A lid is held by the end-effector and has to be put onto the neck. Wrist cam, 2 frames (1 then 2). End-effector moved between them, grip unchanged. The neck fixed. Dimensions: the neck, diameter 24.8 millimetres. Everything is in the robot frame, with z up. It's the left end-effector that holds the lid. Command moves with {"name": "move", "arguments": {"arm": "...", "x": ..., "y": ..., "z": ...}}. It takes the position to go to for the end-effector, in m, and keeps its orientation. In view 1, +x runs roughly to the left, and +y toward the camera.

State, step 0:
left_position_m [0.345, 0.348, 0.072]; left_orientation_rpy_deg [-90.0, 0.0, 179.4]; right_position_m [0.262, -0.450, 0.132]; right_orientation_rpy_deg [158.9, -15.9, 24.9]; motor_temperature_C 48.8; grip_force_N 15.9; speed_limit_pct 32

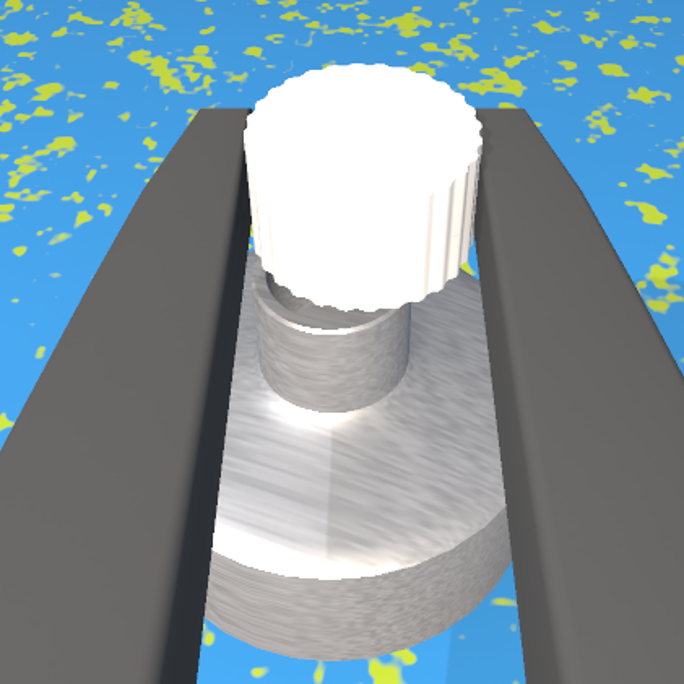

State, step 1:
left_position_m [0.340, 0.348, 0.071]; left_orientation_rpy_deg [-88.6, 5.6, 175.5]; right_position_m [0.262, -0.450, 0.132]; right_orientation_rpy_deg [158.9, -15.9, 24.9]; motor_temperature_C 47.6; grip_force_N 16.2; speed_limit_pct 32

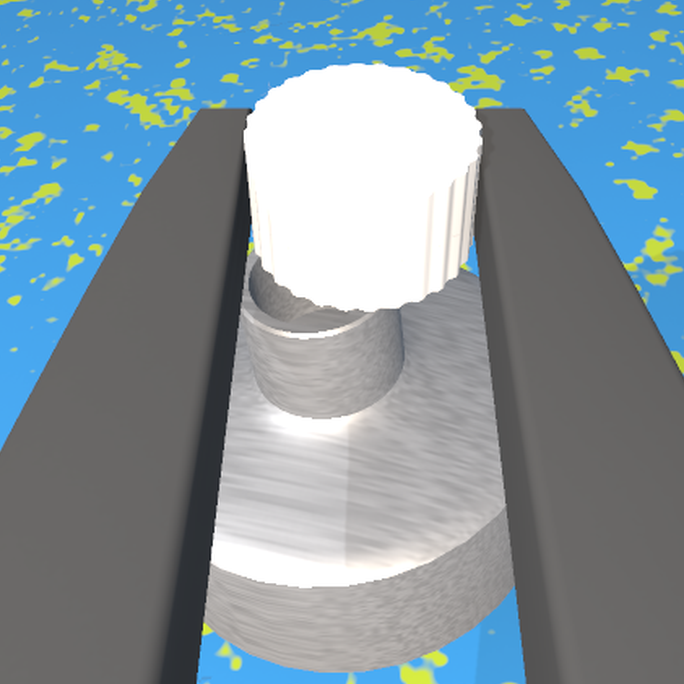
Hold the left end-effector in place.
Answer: {"name": "move", "arguments": {"arm": "left", "x": 0.340, "y": 0.348, "z": 0.071}}

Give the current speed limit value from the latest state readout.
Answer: 32%
